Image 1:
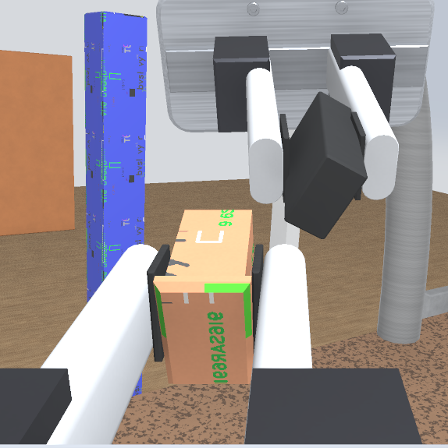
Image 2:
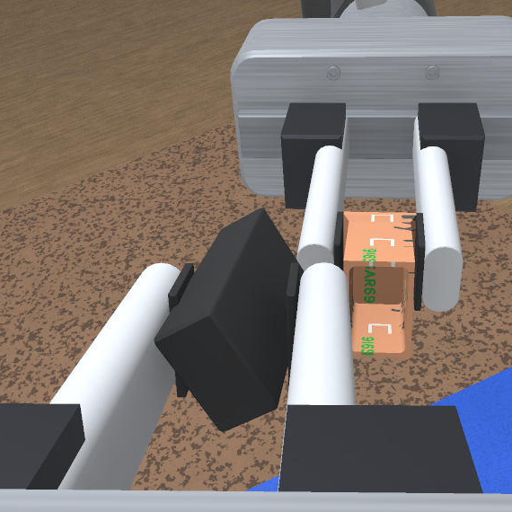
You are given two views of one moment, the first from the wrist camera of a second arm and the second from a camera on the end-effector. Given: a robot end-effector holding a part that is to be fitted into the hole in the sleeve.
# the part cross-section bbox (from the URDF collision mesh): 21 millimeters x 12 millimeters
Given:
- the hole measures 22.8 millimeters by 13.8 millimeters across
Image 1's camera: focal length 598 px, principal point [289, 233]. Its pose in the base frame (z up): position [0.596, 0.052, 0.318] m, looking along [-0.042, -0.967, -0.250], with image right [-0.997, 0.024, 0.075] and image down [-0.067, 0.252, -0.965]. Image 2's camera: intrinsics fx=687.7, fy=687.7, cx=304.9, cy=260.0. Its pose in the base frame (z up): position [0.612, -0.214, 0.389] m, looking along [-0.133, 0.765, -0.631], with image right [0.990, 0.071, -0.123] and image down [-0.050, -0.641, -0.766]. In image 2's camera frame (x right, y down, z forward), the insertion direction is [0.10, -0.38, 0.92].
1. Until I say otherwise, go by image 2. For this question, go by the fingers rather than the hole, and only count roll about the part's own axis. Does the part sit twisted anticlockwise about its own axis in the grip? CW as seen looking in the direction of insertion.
yes
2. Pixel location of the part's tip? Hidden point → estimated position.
[265, 255]
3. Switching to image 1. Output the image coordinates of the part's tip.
[325, 199]
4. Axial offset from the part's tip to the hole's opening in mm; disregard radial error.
2.0 mm
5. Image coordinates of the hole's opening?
[221, 252]
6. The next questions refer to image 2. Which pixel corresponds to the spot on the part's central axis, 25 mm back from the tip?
[244, 305]
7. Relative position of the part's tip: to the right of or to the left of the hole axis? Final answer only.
left
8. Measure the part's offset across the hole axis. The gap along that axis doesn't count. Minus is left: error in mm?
-28.4 mm
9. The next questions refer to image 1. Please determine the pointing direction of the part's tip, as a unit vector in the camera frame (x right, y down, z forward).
[-0.01, 0.51, -0.86]
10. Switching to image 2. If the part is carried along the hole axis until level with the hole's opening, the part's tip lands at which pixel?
[266, 251]
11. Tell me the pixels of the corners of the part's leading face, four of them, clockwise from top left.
[222, 230], [262, 208], [307, 279], [268, 298]
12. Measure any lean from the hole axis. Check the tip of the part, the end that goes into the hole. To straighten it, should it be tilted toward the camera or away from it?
Away from it
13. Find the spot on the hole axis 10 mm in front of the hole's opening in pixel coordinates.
[377, 330]
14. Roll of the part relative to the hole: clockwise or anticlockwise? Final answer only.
anticlockwise
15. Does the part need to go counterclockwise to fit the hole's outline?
No
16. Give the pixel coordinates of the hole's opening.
[377, 310]
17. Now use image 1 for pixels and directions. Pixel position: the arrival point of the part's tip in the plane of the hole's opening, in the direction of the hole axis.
[325, 203]
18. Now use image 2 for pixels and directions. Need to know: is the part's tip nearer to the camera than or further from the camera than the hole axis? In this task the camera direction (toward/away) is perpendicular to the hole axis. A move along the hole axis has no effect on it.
nearer
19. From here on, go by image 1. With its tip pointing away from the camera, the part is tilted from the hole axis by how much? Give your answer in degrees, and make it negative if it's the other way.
-1.4
